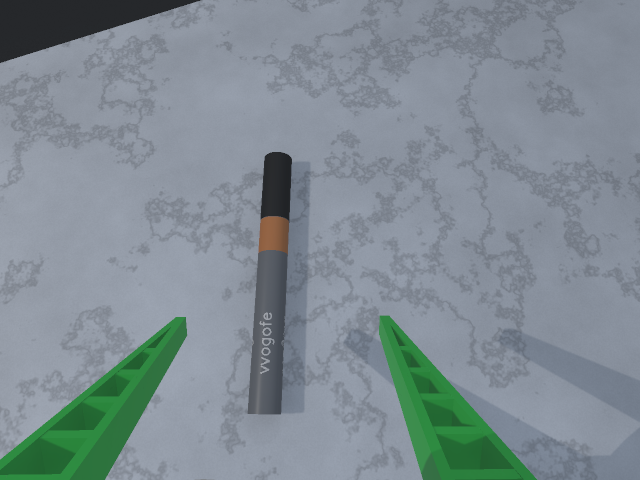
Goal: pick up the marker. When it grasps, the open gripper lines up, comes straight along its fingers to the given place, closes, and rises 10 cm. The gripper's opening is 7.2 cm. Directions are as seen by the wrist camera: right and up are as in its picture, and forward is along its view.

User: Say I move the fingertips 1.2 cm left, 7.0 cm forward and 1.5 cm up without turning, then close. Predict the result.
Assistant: It's held firmly, and lifts cleanly.

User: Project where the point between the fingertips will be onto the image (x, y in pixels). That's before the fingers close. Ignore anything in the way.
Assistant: (271, 272)

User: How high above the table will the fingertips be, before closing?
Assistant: 1.0 cm

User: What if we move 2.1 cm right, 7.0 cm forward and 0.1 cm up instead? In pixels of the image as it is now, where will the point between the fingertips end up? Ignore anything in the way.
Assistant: (333, 298)

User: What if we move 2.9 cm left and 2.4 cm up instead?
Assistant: (204, 261)

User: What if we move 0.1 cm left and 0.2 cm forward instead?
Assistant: (281, 323)

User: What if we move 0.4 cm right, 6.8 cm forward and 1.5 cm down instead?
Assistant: (300, 329)
